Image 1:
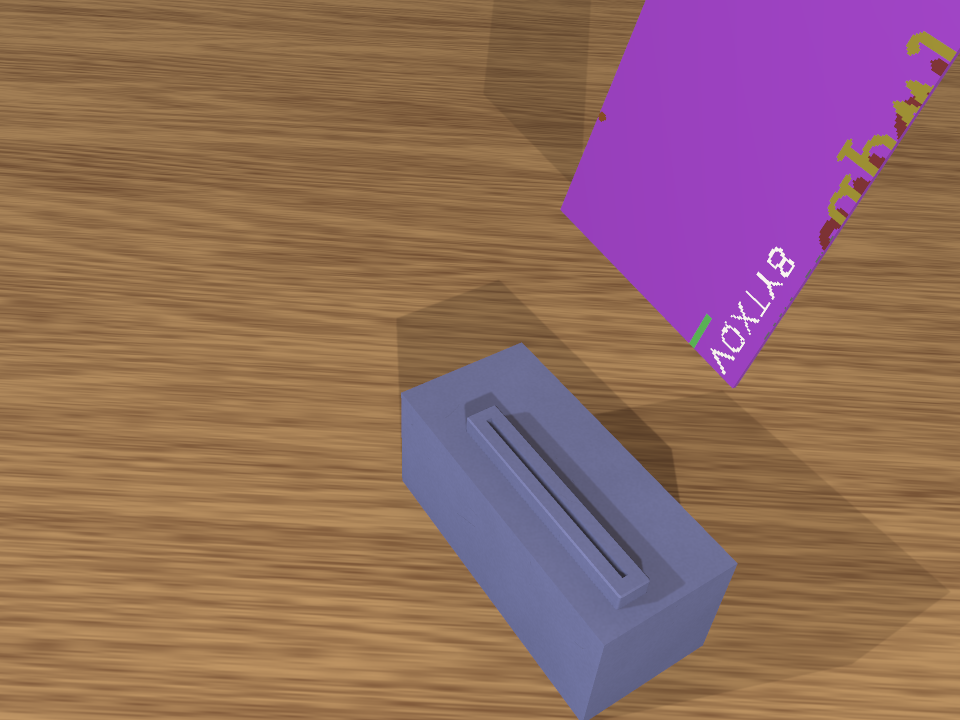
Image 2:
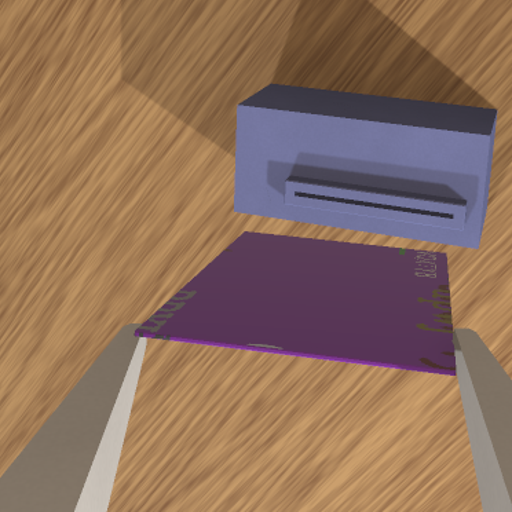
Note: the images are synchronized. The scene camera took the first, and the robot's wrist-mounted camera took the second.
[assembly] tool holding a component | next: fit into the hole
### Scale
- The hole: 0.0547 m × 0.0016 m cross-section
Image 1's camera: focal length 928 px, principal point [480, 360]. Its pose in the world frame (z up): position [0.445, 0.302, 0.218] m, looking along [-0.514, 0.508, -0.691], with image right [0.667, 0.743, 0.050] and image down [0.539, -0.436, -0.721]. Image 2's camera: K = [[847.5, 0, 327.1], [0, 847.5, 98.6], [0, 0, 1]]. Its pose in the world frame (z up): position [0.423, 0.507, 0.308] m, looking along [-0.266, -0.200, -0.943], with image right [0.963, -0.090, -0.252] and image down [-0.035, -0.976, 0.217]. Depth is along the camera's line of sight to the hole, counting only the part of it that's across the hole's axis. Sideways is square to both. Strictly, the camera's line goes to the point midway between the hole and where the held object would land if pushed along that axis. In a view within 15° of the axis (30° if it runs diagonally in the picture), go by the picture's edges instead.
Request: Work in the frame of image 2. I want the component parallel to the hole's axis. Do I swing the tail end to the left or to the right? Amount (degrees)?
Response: 1° left
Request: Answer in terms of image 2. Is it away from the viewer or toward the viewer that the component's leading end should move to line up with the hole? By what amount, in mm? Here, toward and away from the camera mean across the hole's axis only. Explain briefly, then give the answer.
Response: Image 2: tip at [344, 243], hole at [372, 204]
Image 1: tip at [641, 292], hole at [552, 492]
Let g be the gap along the axis, d the offset away from image 2's camera, and s the offset to the right in image 2
s ≈ -1.1 mm
In image 2 it looks 12.6 mm out along the axis: 0.39 g + 0.92 d = 12.6
In image 1 it looks 41.3 mm out along the axis: 0.63 g - 0.25 d - 0.74 s = 41.3
Solving: g = 59.7 mm, d = -11.6 mm
=> 11.6 mm away
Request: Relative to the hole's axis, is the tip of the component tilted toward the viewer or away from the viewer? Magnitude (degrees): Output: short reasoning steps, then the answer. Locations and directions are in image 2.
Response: Tip at [344, 243]
50 mm back along its center line: [319, 294]
If it were straight, that would be at [288, 333]
The difference has a component of 46.4 px toward the viewer
At about 4.2 px/mm, that's 46.4 / 4.2 = 11.0 mm
Its tail end leans asin(11.0 / 50) = 13° that way, so its tip points away from the viewer
=> 13° away
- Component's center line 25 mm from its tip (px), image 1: [695, 188]
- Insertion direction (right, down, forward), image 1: [-0.05, 0.72, 0.69]
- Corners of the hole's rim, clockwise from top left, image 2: [296, 191], [451, 214], [451, 218], [296, 196]
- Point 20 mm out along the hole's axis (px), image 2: [359, 226]
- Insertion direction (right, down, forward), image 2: [0.25, -0.22, 0.94]
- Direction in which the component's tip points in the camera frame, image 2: [0.12, -0.04, 0.99]
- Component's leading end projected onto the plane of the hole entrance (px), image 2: [386, 175]
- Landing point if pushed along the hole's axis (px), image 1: [598, 484]
